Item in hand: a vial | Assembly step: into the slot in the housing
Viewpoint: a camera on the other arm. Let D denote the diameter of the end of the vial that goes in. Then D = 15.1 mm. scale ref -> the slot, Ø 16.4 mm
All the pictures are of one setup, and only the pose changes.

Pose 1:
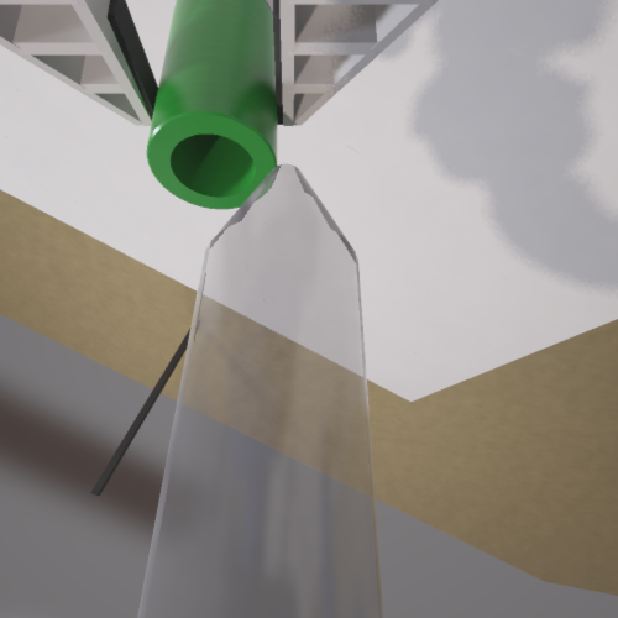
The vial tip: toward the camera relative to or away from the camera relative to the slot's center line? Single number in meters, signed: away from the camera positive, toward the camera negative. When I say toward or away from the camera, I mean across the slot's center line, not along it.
-0.0262
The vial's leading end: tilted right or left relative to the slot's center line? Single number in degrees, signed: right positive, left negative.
3

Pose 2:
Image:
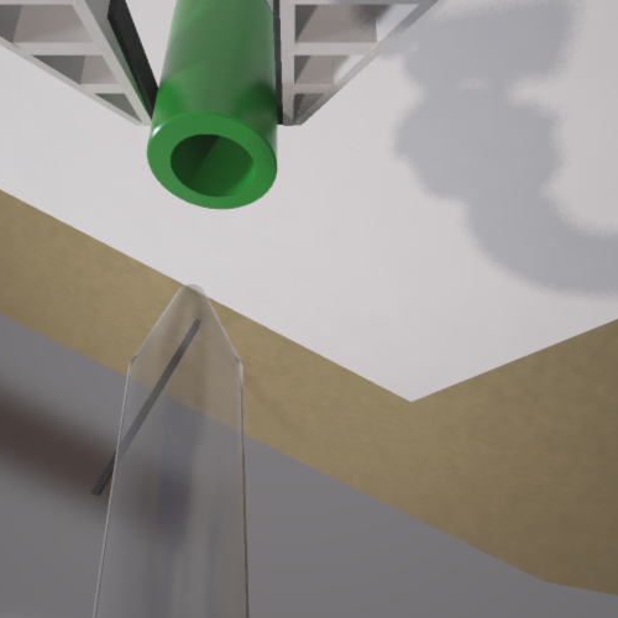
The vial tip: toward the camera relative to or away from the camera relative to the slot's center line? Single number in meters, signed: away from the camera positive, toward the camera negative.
-0.0042
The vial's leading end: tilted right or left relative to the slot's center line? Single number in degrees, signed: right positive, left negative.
-2

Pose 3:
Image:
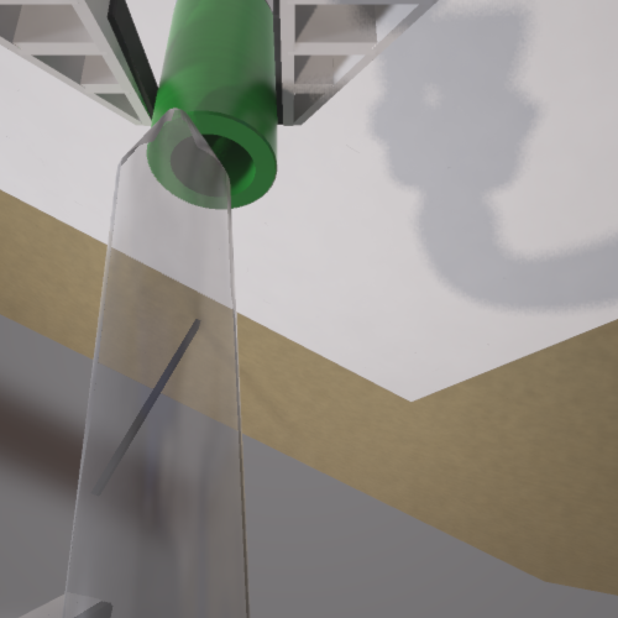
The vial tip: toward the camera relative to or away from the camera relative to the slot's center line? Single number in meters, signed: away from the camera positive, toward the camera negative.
-0.0153
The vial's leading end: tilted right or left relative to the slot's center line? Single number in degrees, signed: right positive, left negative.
-5

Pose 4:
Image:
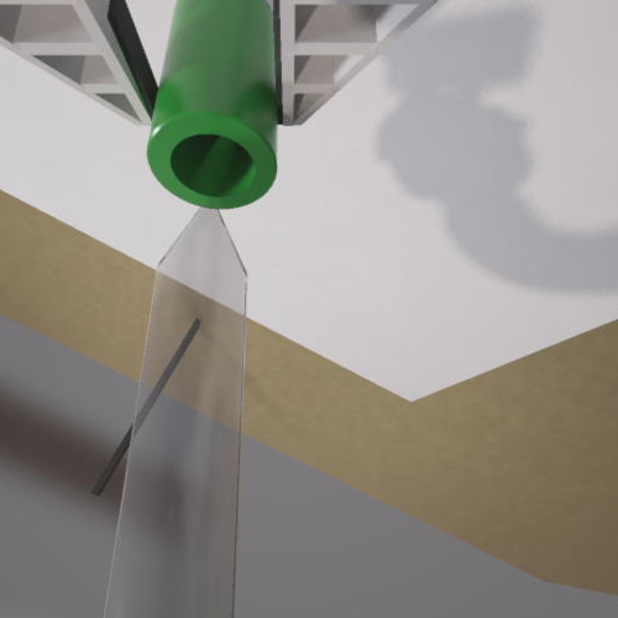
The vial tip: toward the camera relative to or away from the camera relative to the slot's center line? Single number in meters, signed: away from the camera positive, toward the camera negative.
-0.0001
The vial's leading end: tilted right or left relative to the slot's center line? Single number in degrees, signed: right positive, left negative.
0

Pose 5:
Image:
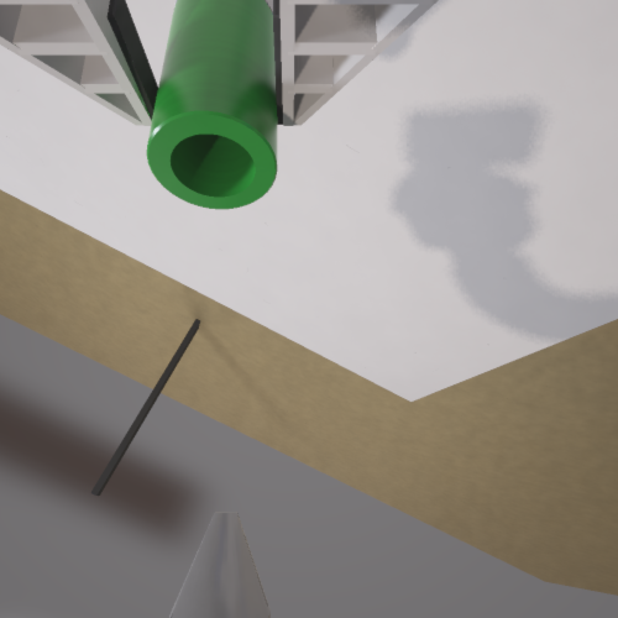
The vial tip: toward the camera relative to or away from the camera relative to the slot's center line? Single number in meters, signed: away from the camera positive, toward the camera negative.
0.0143
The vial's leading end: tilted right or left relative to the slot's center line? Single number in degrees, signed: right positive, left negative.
0

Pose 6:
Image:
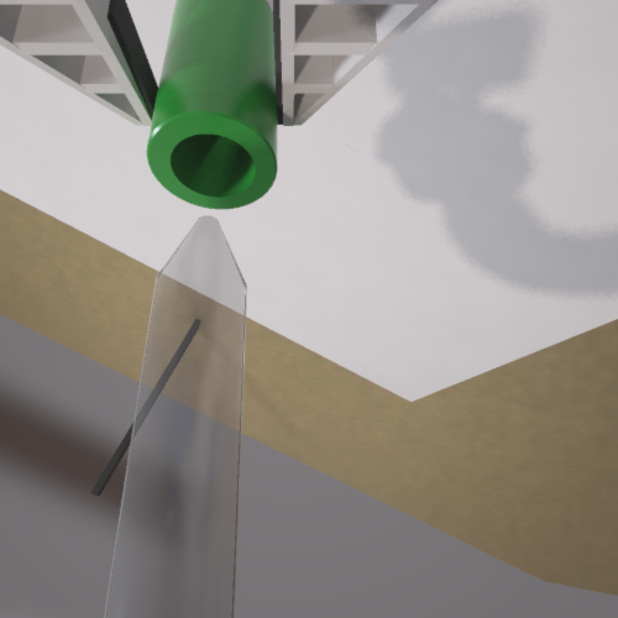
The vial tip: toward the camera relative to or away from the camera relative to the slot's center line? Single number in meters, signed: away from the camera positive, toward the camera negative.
0.0000
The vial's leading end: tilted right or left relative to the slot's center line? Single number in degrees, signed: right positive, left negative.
0
